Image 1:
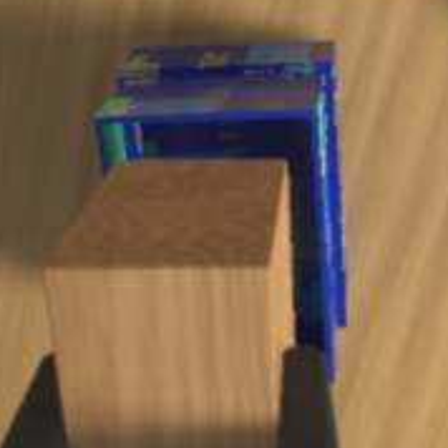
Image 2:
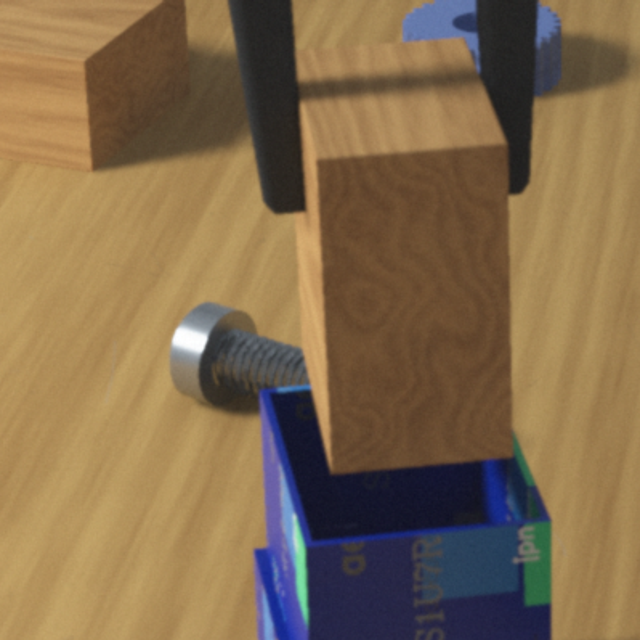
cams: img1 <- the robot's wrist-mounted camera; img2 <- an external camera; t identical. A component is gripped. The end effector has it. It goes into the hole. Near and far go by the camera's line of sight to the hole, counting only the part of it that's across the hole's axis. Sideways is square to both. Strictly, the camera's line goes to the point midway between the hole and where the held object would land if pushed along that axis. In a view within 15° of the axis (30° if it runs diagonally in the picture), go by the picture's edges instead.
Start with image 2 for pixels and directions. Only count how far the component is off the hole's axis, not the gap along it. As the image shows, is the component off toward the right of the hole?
Yes
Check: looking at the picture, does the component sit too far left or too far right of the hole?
Too far right
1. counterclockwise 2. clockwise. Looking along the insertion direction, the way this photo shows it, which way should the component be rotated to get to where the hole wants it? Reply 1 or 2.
1
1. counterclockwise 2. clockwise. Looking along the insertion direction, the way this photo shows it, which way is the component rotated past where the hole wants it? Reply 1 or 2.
2
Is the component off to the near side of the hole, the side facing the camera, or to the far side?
far
